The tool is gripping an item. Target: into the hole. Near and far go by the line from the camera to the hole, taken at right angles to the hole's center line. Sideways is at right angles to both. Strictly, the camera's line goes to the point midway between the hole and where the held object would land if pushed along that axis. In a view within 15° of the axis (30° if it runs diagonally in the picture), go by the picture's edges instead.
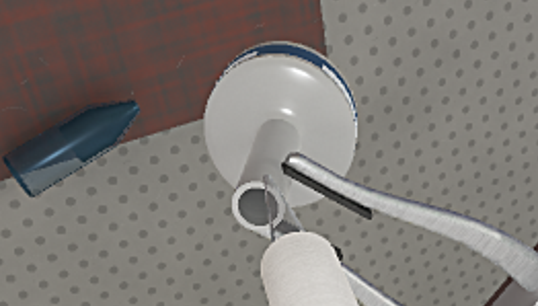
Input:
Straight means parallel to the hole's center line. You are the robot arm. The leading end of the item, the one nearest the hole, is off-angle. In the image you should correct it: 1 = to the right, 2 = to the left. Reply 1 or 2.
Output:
1
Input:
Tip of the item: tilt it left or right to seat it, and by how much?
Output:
Right by 14°
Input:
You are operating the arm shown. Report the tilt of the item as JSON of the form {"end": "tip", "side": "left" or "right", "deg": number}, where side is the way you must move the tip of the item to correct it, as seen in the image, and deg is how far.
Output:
{"end": "tip", "side": "right", "deg": 14}
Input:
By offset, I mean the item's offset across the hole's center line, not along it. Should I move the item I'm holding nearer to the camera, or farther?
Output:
I should move it farther.
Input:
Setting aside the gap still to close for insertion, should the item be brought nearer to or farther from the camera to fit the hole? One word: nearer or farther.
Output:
farther
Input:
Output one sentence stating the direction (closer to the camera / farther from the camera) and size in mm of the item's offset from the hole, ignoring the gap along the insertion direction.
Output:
The item is 11.1 mm closer to the camera.
